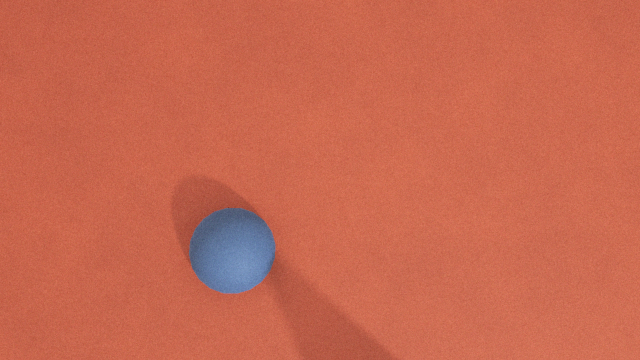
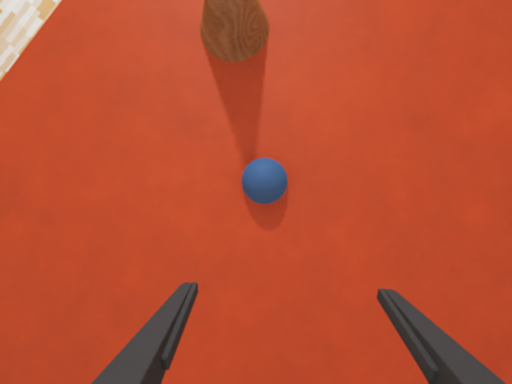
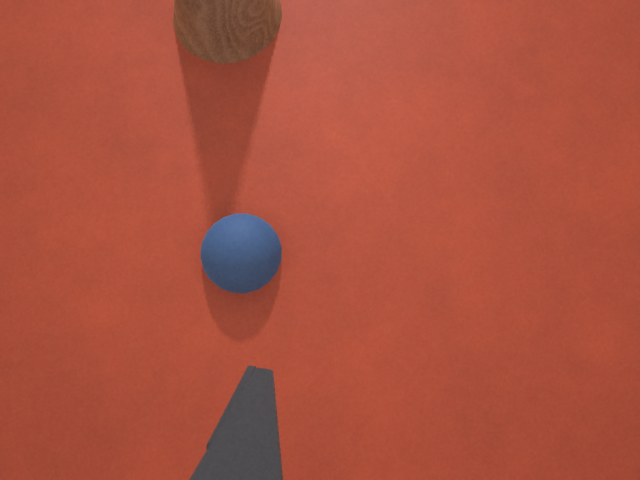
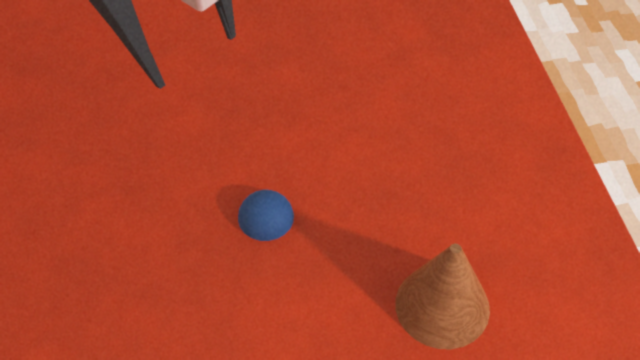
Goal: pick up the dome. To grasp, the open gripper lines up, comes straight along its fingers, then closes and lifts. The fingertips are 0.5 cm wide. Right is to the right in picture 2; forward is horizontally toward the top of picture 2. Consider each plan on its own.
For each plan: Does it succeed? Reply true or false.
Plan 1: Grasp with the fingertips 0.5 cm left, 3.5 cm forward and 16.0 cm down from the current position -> false
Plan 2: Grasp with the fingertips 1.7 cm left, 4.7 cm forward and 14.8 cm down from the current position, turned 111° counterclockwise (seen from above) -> false
